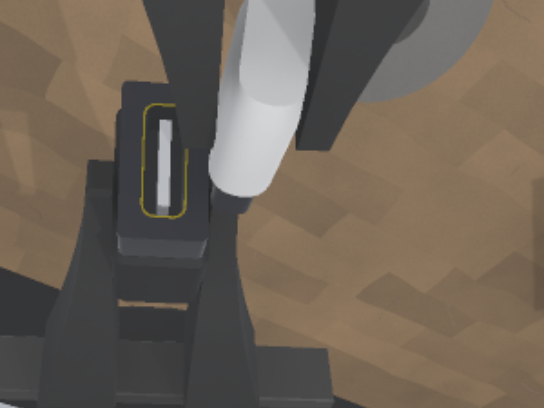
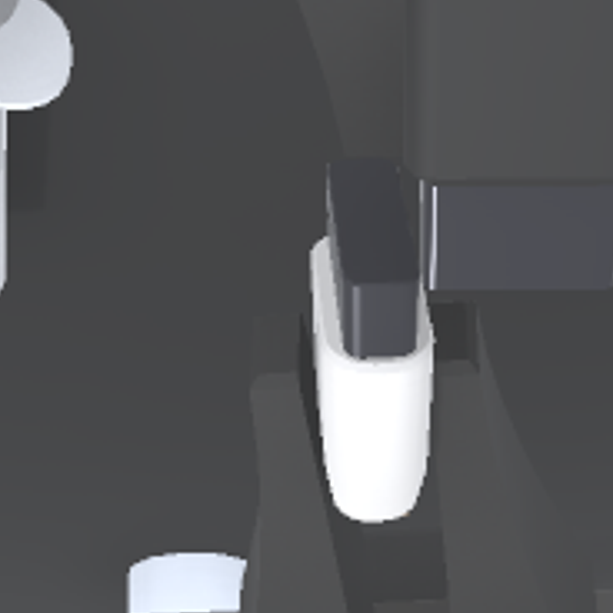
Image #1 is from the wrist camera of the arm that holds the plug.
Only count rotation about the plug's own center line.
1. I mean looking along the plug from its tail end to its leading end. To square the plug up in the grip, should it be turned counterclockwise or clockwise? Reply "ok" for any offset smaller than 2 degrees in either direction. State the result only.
Counterclockwise
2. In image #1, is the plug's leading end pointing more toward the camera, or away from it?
Away
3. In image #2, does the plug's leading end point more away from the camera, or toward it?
Toward
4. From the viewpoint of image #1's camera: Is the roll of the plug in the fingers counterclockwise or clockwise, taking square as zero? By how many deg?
Clockwise, 6.9 degrees
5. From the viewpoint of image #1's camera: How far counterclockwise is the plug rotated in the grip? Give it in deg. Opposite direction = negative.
-6.9
